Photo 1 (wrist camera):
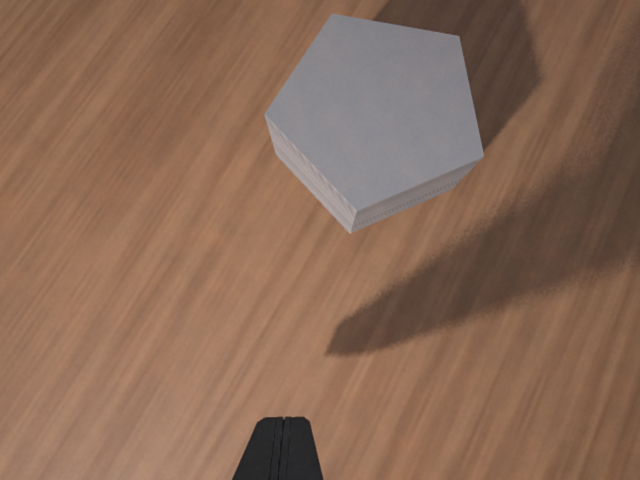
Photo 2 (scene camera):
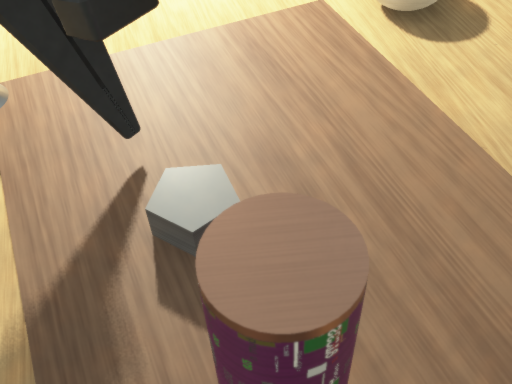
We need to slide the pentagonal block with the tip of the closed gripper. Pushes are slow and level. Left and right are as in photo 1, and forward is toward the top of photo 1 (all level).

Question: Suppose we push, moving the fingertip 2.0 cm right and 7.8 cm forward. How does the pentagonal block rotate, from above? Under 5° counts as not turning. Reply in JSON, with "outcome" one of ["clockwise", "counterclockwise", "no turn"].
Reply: {"outcome": "no turn"}

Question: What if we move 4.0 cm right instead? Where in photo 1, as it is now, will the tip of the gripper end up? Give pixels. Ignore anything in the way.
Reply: (450, 423)

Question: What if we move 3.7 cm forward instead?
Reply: (287, 272)

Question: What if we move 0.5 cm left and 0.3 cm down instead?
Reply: (264, 419)

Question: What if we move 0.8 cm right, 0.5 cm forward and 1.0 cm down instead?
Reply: (318, 394)

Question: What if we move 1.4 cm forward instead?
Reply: (285, 361)
